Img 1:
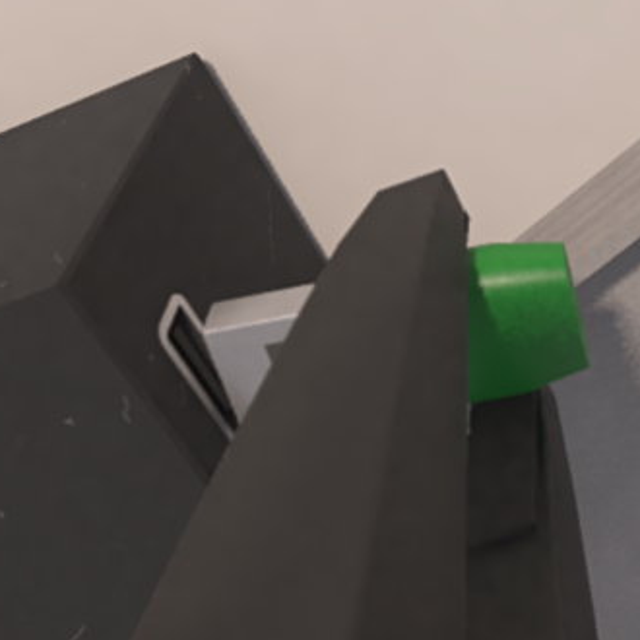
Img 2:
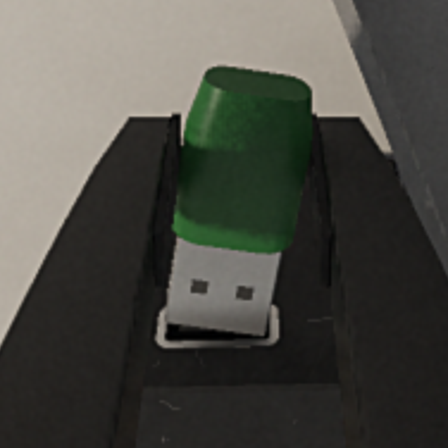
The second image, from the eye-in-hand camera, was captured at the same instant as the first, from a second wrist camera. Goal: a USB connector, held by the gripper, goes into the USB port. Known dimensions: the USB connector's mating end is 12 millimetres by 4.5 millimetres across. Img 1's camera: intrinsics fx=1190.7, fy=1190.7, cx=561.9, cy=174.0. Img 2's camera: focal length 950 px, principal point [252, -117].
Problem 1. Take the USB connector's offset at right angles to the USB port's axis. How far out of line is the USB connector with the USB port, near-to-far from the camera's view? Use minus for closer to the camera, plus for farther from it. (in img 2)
-1 mm
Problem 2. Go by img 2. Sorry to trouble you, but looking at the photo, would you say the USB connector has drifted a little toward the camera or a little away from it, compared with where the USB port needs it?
toward
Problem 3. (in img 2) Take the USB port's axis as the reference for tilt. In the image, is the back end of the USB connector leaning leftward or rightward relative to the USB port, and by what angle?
Rightward, 11°
